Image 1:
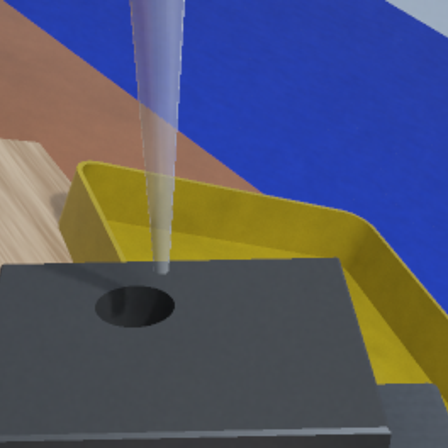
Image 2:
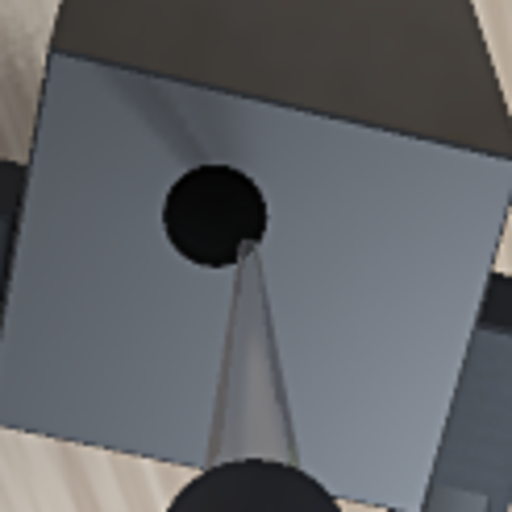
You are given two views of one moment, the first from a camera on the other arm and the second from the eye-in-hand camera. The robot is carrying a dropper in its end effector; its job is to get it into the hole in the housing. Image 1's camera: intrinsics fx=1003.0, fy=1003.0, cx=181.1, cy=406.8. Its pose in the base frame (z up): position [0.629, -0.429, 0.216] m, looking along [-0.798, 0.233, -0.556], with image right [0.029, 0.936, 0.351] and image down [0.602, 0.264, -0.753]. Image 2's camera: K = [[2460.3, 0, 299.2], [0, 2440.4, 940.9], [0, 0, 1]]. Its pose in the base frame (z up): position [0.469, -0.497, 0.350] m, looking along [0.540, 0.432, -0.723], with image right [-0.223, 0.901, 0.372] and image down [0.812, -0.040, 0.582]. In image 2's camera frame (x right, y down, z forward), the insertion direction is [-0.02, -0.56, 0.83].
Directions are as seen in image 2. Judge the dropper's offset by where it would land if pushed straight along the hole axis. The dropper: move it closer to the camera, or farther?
Closer
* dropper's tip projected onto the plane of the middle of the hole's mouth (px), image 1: [162, 308]
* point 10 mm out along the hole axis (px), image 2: [214, 254]
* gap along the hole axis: 5 mm
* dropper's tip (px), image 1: [161, 270]
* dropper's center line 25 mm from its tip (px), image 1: [157, 36]
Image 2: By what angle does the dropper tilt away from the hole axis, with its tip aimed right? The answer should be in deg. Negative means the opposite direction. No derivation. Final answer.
0
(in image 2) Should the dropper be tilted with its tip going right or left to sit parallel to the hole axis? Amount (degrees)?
0°
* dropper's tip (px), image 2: [249, 248]
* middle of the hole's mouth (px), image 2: [215, 216]
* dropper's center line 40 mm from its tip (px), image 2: [252, 449]
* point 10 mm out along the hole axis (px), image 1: [131, 224]
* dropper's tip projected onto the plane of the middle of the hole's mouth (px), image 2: [248, 230]
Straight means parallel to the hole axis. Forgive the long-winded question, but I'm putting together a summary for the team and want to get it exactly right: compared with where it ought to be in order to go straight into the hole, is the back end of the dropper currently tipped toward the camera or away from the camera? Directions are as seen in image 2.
Away
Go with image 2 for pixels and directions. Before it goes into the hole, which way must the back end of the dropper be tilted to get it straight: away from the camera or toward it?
The back end must be tilted 2° toward the camera.
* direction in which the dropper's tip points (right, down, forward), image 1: [0.00, 0.78, 0.63]
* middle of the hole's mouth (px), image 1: [134, 306]
